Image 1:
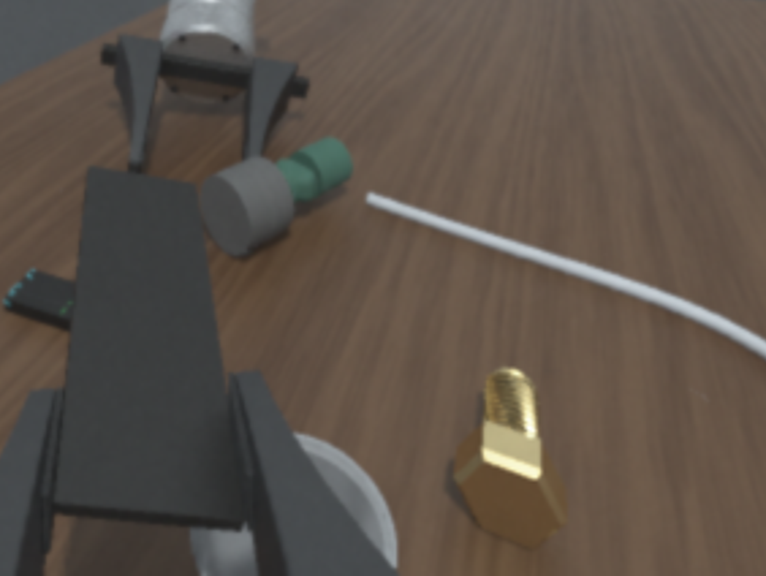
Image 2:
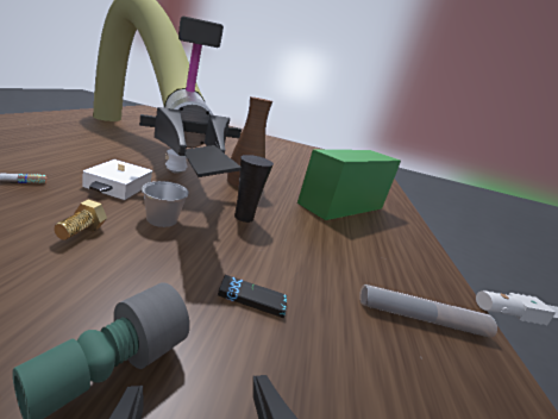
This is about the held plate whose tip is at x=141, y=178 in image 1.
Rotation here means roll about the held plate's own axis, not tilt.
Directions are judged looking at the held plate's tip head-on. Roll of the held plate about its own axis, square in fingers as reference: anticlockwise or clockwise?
anticlockwise

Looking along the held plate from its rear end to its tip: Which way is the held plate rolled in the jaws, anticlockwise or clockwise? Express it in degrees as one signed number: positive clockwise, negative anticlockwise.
14.8

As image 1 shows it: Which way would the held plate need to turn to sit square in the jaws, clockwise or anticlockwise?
anticlockwise

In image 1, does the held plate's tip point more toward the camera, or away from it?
away

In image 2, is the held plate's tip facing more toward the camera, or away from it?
toward
